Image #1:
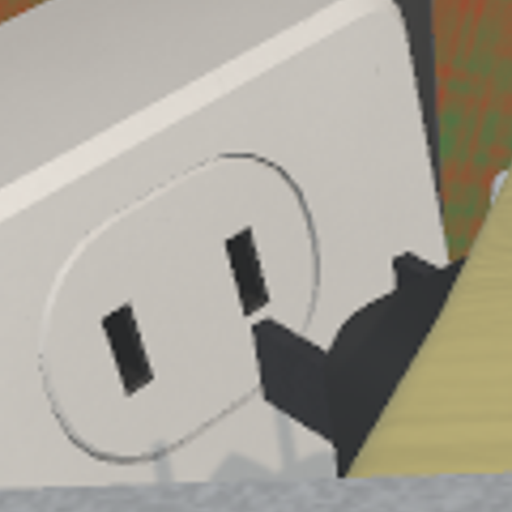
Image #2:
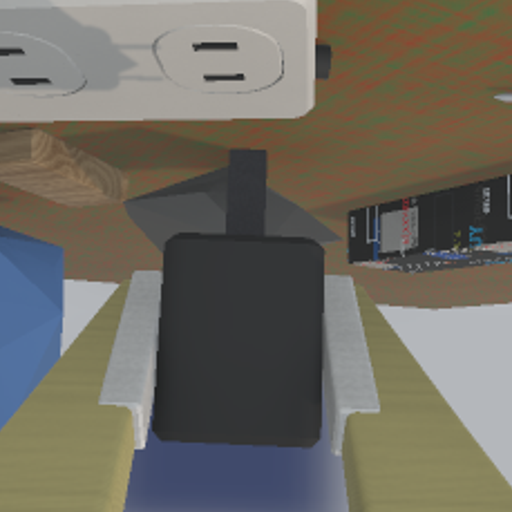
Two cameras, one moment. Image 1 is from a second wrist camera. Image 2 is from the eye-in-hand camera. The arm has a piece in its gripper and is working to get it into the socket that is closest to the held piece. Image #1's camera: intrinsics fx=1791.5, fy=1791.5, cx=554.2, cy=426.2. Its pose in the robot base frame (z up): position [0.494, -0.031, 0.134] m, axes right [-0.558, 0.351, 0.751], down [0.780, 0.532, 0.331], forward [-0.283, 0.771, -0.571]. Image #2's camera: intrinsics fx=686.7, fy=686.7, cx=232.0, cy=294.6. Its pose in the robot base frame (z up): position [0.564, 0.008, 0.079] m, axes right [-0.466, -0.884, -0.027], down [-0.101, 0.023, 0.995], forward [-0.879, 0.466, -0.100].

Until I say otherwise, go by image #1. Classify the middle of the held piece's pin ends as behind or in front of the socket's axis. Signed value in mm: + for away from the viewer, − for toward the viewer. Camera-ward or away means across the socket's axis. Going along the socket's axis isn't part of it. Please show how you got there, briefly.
Image #1: tip at (333, 322), socket at (189, 310)
Image #2: tip at (248, 164), socket at (219, 62)
Let g be the gap along the axis, d the offset away from image #1's camera, and s the offset downward in image #1
s ≈ -3.7 mm
In image #1 it looks 9.7 mm out along the axis: 0.68 g + 0.73 d + 0.01 s = 9.7
In image #2 it looks 16.7 mm out along the axis: 0.91 g + 0.31 d - 0.27 s = 16.7
Solving: g = 18.6 mm, d = -4.0 mm
Final answer: -4.0

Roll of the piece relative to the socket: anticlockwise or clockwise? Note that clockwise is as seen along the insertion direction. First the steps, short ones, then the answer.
Across its tip, its midline runs from (254, 361) to (408, 286)
Matched to the socket, that would run from (256, 369) to (407, 278)
So it's rolled about 6° clockwise
Final answer: Clockwise
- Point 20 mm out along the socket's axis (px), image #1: (359, 389)
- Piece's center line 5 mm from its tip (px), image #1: (376, 347)
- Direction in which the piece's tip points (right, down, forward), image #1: [-0.69, -0.39, 0.62]
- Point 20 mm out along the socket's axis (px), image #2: (216, 172)
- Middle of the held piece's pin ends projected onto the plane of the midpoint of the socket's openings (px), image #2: (250, 62)
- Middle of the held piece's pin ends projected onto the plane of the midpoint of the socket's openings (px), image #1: (173, 252)
